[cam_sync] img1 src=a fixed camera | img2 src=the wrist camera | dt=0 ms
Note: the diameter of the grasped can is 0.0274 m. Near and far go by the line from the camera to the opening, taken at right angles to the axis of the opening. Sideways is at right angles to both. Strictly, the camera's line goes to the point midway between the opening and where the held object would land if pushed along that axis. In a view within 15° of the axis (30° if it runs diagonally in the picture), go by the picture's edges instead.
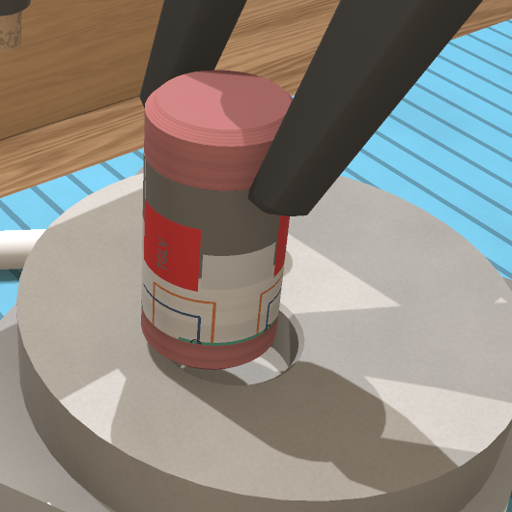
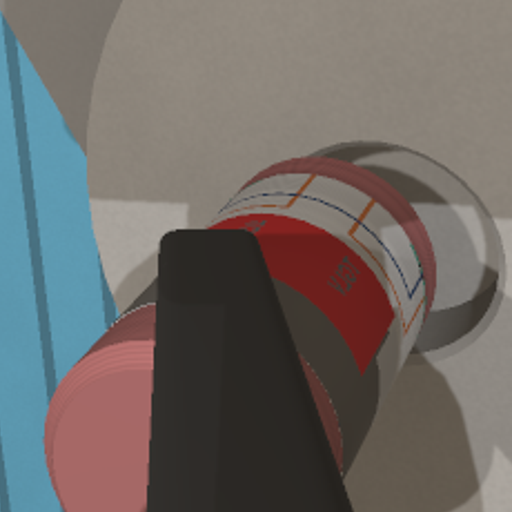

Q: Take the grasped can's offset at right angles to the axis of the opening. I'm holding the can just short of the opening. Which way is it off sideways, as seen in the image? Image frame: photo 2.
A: Left.

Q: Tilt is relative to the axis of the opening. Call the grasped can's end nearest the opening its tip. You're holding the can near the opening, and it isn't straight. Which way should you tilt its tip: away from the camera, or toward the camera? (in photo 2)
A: toward

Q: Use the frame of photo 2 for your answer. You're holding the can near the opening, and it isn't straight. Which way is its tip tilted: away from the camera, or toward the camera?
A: away

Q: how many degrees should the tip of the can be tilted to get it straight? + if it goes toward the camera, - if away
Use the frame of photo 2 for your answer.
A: +3.2°
